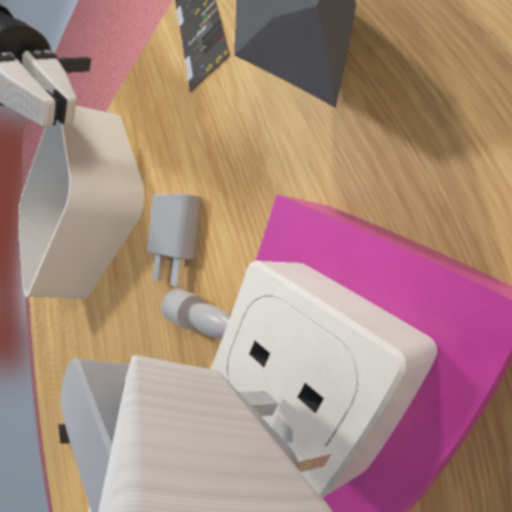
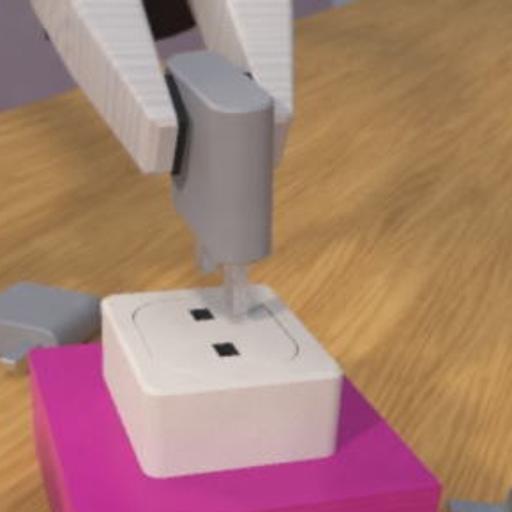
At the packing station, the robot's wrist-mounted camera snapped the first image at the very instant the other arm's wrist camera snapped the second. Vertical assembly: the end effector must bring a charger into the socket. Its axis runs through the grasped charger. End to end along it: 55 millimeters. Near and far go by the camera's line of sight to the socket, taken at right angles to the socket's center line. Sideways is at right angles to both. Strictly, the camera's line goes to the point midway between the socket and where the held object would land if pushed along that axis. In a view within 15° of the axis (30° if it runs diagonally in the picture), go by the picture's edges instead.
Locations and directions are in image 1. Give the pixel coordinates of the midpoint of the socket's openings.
[283, 374]
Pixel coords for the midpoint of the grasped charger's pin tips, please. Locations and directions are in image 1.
[294, 426]
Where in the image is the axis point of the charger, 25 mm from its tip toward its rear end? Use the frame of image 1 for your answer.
[214, 434]
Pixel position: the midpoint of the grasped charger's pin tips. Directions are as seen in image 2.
[221, 288]
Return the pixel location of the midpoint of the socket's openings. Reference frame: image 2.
[213, 331]
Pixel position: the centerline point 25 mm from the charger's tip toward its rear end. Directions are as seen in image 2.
[219, 199]
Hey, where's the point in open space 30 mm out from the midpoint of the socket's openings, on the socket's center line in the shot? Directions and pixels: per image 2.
[217, 214]
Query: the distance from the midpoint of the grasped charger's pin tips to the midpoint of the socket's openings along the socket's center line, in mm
6
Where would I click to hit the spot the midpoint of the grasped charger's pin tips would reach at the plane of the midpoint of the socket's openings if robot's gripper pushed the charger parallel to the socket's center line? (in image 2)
[220, 308]
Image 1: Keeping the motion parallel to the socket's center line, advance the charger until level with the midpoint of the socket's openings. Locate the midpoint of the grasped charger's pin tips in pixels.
[308, 421]
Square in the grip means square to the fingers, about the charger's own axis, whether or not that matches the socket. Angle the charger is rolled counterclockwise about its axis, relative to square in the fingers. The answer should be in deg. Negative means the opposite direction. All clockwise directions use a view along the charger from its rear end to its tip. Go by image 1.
+5
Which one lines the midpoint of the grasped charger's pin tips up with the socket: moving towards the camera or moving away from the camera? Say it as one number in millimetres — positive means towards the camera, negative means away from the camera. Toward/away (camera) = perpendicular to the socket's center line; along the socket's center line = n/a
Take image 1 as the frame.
-4
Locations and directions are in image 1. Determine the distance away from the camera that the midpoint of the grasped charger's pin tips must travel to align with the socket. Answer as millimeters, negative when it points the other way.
+4
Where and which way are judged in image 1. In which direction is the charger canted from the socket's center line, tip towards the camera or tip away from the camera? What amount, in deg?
1 degree towards
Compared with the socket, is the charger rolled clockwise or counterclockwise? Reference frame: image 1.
Counterclockwise
